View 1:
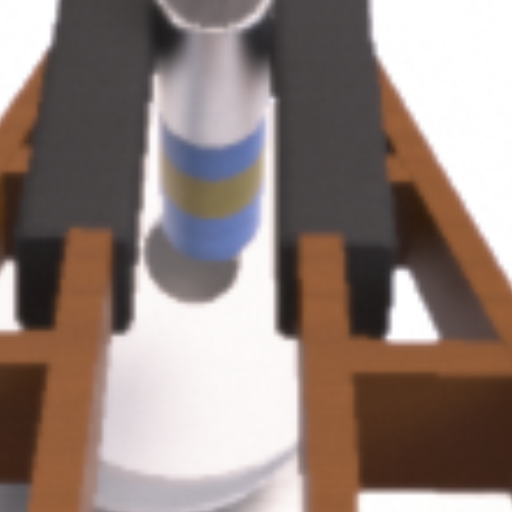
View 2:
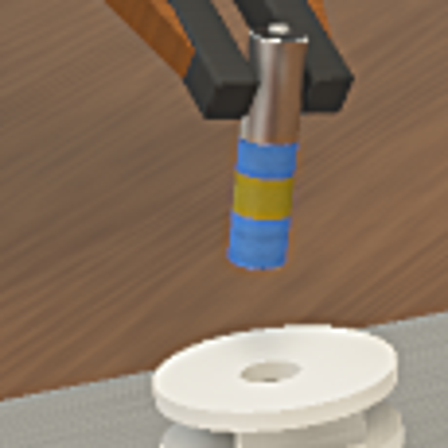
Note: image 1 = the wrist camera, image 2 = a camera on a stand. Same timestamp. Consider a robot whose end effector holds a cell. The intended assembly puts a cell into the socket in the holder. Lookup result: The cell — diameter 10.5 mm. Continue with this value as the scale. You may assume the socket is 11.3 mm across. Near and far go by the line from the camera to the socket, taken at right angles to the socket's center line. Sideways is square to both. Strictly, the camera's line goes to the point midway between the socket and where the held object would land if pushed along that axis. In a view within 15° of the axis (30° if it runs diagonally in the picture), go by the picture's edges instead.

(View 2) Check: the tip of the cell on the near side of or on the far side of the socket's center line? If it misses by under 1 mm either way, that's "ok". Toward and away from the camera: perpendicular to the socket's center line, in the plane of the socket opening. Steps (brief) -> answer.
View 2: tip at (256, 261), socket at (270, 371)
View 1: tip at (211, 213), socket at (193, 253)
Let g be the gap along the axis, d the offset away from view 2's camera, and s the offset to the right in view 2
s ≈ -0.4 mm
In view 2 it looks 20.7 mm out along the axis: 0.94 g + 0.35 d = 20.7
In view 1 it looks 4.2 mm out along the axis: 0.37 g - 0.92 d + 0.09 s = 4.2
Solving: g = 20.6 mm, d = 3.7 mm
=> far side
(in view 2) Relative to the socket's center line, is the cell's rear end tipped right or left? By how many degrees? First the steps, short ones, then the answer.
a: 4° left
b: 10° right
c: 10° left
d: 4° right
Tip at (256, 261)
30 mm back along its center line: (271, 106)
If it were straight, that would be at (241, 107)
The difference has a component of 30.1 px right
At about 5.63 px/mm, that's 30.1 / 5.63 = 5.3 mm
Its rear end leans asin(5.3 / 30) = 10° that way, so its tip points left
=> b
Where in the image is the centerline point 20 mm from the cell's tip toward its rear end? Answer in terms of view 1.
(212, 116)
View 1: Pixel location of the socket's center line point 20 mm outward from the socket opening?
(223, 183)
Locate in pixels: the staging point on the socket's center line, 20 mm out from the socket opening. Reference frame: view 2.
(260, 271)
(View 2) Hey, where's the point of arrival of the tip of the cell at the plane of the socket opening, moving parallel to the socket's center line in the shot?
(267, 365)
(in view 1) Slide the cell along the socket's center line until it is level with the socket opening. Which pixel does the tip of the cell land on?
(180, 283)
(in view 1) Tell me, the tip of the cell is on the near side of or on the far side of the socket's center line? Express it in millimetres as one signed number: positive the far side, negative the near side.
-3.7
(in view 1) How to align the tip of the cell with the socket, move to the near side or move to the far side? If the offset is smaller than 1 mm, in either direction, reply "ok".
far side
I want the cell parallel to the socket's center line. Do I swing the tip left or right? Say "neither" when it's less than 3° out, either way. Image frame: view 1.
left
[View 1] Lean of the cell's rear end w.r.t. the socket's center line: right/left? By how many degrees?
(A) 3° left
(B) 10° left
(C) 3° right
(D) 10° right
B
